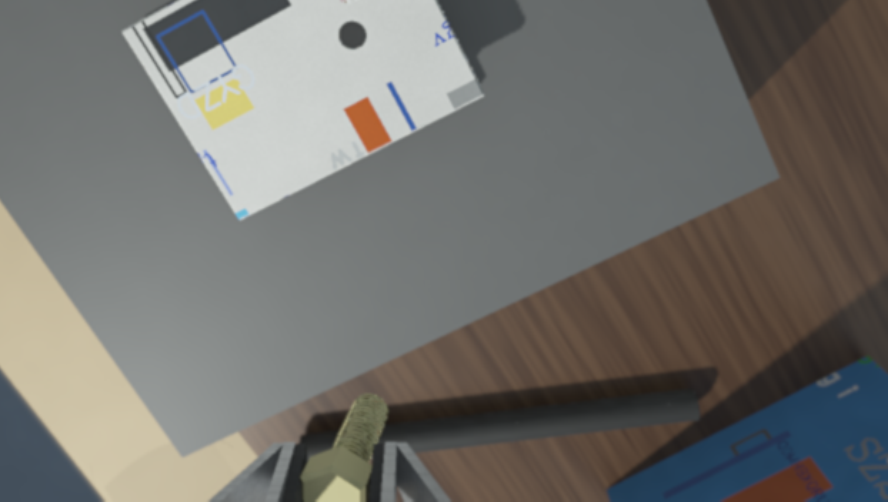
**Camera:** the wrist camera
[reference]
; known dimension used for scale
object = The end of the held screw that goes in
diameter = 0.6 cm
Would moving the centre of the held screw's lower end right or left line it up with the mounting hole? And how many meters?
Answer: Left, 0.0189 m
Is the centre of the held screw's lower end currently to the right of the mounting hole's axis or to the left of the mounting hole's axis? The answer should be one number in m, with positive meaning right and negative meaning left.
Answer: +0.0189
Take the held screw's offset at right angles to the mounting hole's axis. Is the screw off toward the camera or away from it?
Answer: away
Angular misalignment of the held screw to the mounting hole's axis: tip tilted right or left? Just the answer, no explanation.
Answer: Right
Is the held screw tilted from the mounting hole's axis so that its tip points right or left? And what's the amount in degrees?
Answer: Right, 11°
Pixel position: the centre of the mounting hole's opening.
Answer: (352, 35)
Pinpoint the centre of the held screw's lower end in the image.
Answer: (370, 408)
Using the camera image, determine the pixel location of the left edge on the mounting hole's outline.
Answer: (338, 32)
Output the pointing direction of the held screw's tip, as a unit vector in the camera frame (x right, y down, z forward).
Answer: [0.19, -0.27, 0.95]
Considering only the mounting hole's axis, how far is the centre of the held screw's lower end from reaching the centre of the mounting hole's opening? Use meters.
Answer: Unclear from nearly end-on: about 0.0610 to 0.0800 m. A look from the side would help.
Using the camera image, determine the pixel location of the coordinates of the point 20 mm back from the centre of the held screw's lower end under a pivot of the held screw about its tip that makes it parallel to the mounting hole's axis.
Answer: (363, 490)
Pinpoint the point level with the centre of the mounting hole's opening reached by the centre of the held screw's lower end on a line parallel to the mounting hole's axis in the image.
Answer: (386, 247)
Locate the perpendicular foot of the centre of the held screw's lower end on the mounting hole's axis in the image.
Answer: (315, 93)
